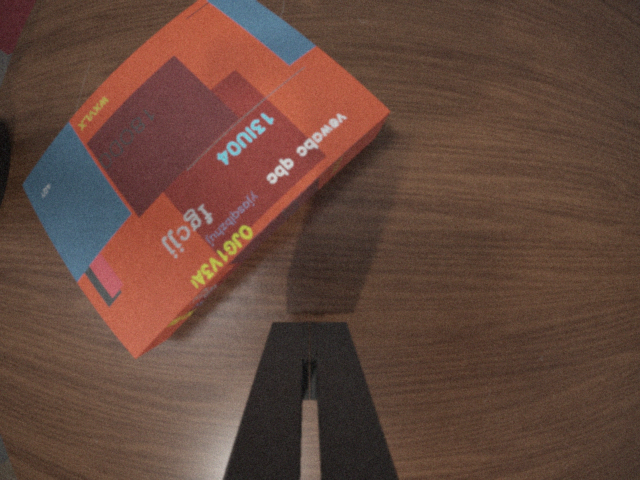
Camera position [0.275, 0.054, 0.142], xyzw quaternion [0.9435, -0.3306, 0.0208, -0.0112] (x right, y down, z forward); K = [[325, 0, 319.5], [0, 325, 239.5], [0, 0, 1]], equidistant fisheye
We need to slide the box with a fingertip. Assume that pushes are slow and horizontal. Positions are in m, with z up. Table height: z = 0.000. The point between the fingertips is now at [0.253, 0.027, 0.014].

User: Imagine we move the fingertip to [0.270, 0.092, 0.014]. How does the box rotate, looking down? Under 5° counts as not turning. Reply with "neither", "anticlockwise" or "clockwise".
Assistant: anticlockwise
